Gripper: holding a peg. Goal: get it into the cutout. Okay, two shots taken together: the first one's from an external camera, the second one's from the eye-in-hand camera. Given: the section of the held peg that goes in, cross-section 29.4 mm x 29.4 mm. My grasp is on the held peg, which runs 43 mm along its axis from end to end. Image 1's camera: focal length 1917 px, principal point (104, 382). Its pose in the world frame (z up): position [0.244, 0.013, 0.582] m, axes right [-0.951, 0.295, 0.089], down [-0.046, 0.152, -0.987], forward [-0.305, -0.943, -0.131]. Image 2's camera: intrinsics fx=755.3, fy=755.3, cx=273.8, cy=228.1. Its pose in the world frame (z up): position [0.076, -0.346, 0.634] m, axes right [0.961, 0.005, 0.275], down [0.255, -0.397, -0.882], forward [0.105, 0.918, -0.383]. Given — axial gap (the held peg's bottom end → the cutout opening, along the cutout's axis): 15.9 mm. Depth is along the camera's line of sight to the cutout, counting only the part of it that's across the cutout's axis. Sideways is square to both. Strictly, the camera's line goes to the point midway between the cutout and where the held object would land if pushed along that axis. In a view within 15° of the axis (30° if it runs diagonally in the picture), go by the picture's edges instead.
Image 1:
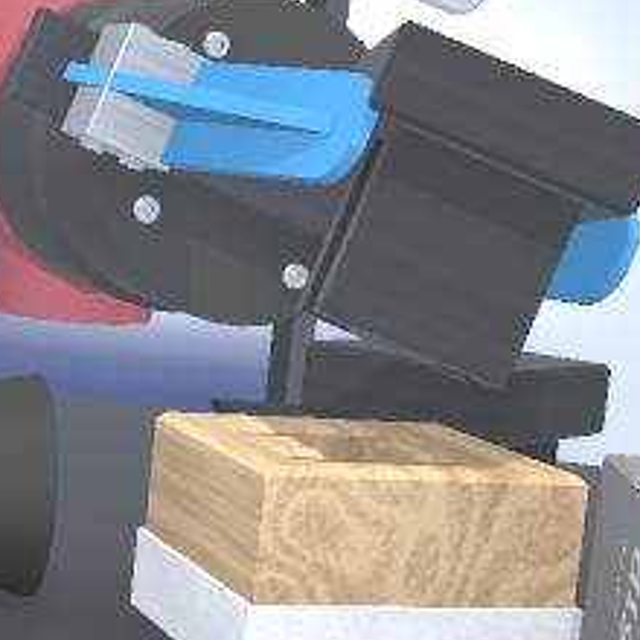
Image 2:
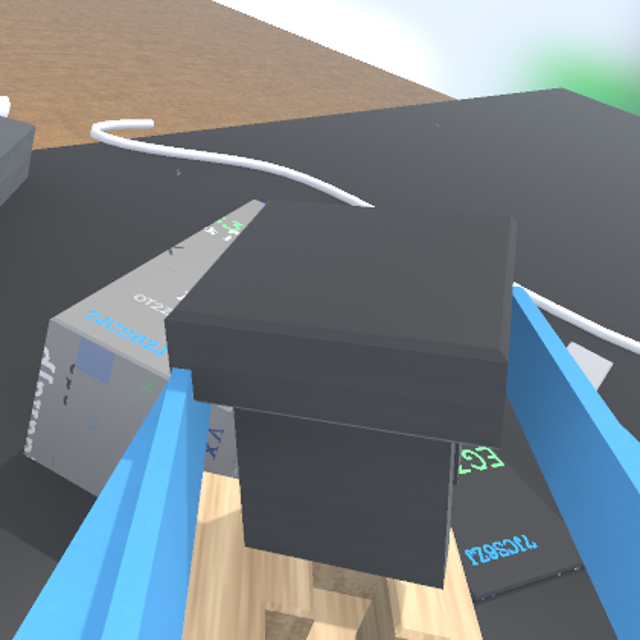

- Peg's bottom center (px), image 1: (394, 348)
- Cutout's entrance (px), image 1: (350, 445)
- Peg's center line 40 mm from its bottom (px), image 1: (498, 106)
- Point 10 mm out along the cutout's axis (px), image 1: (357, 381)
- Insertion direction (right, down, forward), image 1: [-0.09, 0.99, 0.13]
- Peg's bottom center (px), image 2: (360, 496)
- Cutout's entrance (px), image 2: (353, 590)
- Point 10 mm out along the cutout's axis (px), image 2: (373, 546)
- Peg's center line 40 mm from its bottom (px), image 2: (360, 275)
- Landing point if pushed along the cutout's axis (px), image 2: (330, 566)
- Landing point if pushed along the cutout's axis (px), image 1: (383, 450)
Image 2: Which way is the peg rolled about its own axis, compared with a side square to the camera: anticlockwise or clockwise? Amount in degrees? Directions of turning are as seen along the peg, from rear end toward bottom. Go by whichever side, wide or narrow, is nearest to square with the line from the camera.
Clockwise, 12°
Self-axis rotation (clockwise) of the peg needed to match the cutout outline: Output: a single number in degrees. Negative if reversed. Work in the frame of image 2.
-17
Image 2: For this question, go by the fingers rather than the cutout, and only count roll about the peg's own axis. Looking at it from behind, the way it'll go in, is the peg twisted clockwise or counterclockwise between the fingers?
clockwise
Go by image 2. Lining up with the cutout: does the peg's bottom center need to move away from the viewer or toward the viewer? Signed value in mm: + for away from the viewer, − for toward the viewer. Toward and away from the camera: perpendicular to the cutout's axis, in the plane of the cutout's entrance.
-2.1
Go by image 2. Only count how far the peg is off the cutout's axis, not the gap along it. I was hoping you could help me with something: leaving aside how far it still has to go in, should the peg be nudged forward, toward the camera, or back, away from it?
forward
